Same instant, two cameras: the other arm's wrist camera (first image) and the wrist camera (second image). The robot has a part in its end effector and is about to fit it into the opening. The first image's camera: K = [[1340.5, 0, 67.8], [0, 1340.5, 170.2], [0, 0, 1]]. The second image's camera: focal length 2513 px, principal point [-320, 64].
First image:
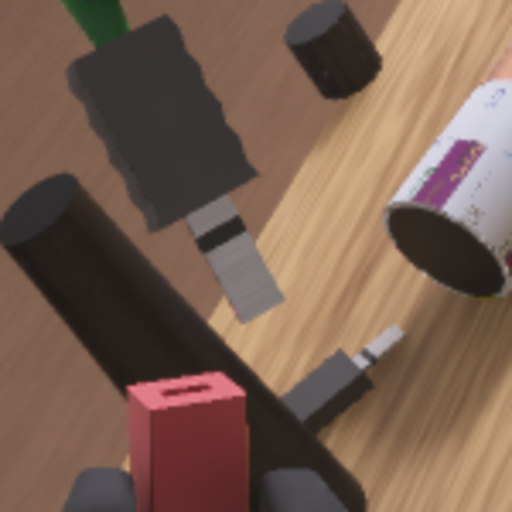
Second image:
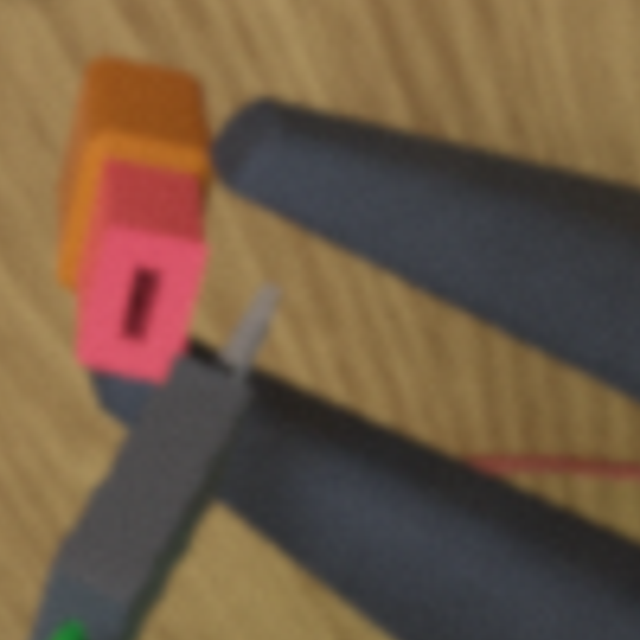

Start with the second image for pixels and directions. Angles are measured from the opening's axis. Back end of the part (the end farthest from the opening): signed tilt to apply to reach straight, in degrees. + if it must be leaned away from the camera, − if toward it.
-15°
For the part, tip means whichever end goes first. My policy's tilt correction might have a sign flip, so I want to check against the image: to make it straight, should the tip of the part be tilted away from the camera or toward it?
The tip should be tilted away from the camera.
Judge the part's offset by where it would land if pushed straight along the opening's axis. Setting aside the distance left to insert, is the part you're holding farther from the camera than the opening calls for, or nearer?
Nearer
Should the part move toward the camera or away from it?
away
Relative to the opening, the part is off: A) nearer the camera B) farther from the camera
A
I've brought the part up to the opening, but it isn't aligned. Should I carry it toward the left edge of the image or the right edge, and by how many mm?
The left edge, 8.9 mm
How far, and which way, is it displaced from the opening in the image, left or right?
8.9 mm right
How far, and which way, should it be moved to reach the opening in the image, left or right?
8.9 mm left
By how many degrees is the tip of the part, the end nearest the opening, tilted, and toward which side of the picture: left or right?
26° to the right
